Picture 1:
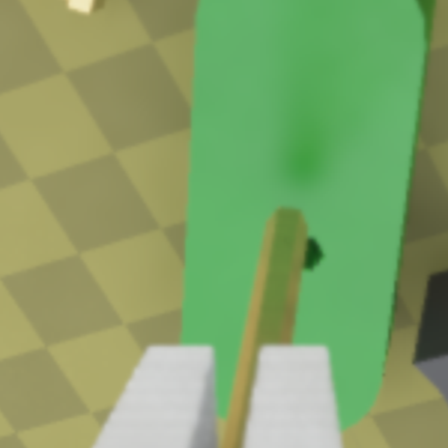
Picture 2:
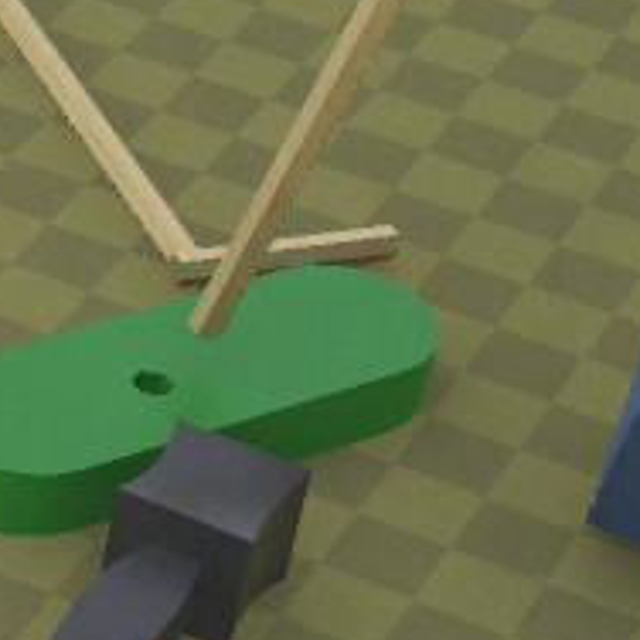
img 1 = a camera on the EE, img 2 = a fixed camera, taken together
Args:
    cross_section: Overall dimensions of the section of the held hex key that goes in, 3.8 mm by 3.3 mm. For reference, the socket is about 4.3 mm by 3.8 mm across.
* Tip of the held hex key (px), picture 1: [287, 223]
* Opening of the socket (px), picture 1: [301, 253]
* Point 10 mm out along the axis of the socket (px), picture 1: [281, 321]
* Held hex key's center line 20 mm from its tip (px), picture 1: [271, 320]
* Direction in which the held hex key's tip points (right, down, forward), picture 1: [0.00, -0.33, 0.94]
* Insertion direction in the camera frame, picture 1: [0.12, -0.55, 0.83]
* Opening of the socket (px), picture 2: [152, 382]
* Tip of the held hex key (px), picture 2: [203, 330]
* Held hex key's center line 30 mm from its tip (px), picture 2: [342, 74]
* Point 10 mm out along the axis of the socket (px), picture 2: [169, 299]
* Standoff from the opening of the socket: 3.8 mm
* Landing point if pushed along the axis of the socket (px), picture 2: [197, 361]
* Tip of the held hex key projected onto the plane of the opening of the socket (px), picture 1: [295, 198]
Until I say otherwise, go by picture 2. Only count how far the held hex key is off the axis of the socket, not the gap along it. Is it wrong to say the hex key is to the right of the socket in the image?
No
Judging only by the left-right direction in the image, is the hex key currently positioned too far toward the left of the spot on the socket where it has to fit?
No
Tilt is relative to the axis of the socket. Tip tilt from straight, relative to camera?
6.0° toward the camera.
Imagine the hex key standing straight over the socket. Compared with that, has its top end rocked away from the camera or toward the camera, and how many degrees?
Away from the camera, 6.0 degrees.
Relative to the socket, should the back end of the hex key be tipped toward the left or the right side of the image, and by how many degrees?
Toward the left side, 14.8 degrees
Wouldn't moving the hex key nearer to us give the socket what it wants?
Yes
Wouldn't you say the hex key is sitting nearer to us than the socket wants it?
No
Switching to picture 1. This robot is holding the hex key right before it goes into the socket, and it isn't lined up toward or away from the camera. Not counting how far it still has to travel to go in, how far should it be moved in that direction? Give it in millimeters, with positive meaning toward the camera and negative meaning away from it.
-5.9 mm
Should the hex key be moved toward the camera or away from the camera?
away from the camera
